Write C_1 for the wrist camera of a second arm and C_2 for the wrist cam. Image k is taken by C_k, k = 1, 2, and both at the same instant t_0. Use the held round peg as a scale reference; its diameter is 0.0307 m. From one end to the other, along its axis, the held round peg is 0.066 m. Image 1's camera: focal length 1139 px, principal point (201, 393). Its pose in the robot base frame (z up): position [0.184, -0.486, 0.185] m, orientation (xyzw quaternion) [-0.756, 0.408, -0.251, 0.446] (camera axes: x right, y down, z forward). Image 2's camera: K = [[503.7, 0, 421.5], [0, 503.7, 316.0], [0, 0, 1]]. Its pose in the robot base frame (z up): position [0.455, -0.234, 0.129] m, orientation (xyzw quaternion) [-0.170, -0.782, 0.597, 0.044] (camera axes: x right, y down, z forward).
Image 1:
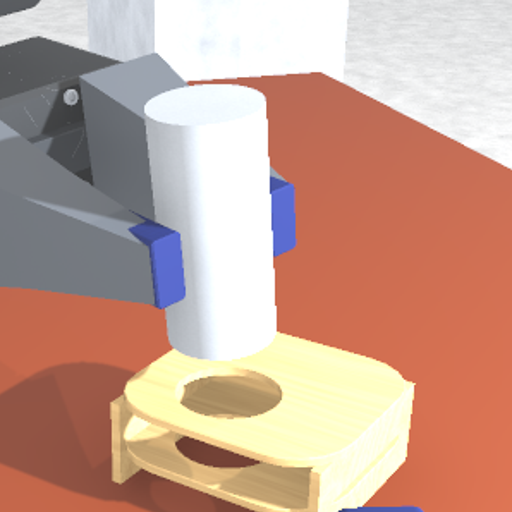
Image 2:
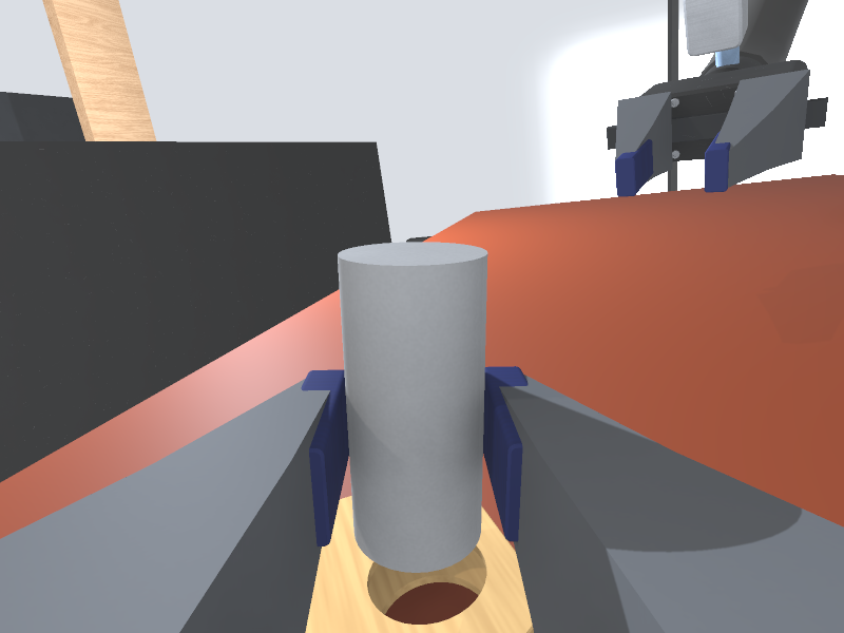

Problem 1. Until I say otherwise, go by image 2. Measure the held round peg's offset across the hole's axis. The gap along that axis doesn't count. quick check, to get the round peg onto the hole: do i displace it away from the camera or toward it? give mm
away from the camera, 3.5 mm
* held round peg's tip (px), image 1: (222, 332)
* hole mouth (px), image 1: (228, 392)
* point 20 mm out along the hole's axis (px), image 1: (230, 329)
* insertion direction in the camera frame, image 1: [-0.02, 0.88, 0.48]
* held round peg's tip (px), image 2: (417, 524)
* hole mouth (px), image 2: (426, 572)
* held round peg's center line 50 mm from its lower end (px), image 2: (414, 327)
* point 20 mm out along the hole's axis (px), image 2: (416, 507)
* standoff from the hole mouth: 17.8 mm
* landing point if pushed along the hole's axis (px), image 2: (427, 582)
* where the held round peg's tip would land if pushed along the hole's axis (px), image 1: (220, 387)
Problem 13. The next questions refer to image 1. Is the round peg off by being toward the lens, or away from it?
Away from the lens, 2.6 mm.
